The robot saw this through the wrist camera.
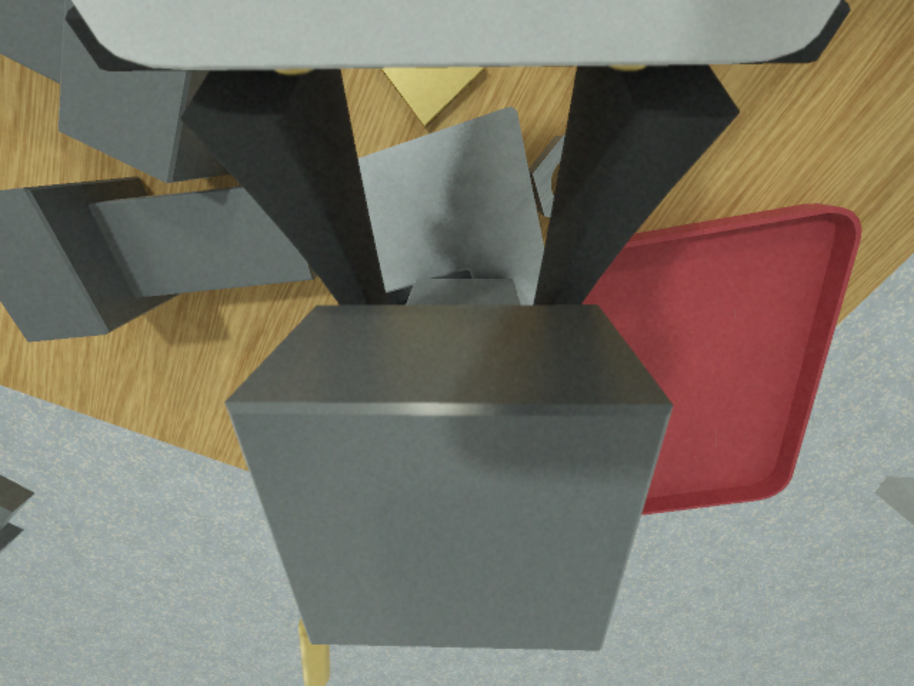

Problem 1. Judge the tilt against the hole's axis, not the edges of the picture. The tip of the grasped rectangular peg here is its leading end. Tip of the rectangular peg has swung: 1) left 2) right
2
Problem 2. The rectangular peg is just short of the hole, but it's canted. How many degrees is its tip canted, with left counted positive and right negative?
-2°
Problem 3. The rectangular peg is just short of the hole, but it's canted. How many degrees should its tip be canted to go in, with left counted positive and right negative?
+2°
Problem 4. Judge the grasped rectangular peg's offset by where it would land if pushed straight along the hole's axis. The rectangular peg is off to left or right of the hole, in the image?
Right
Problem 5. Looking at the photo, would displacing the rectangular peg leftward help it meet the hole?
Yes
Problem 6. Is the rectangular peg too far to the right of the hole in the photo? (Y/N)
Y
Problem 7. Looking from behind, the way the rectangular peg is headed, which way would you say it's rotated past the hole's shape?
Clockwise.
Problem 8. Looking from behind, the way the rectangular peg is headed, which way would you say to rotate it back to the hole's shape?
Counterclockwise.
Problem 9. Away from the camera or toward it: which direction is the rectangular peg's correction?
Away from the camera.
